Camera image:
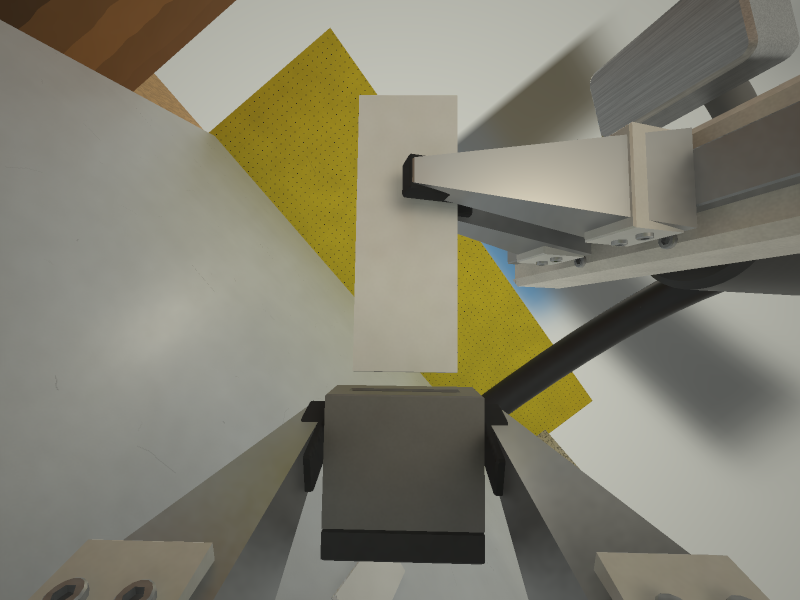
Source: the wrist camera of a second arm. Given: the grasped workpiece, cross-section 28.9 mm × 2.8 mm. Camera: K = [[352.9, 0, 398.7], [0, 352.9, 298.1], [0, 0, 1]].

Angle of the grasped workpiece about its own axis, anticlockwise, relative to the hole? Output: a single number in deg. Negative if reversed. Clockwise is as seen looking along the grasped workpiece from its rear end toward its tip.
0
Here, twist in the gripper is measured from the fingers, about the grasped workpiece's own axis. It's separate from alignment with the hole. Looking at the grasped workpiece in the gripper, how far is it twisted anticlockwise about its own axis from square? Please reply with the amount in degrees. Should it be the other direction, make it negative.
-16
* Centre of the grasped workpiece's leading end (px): [404, 371]
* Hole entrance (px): [404, 390]
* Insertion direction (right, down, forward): [-0.01, 1.00, -0.08]
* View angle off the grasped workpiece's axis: 83 deg
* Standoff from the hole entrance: 5.1 mm
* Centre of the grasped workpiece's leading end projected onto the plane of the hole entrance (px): [404, 390]
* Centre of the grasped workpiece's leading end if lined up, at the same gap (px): [404, 371]
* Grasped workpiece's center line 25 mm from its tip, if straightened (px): [405, 283]
